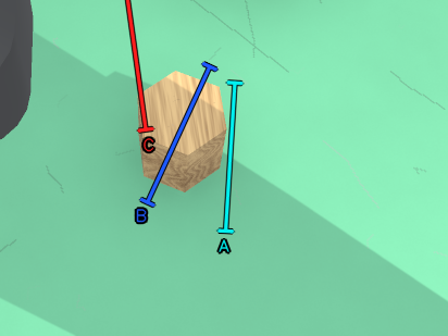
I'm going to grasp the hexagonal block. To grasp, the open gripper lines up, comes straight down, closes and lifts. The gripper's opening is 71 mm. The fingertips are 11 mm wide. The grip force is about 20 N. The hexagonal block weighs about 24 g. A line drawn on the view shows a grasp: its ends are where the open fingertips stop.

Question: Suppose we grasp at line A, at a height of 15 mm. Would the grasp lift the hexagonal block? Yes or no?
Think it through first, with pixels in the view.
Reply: Open fingertips: (225, 231) and (234, 82)
Way in: clear.
The fingers overlap it by 23 mm from their tips.
They only catch its edge, so the first finger pushes it aside.
Answer: No
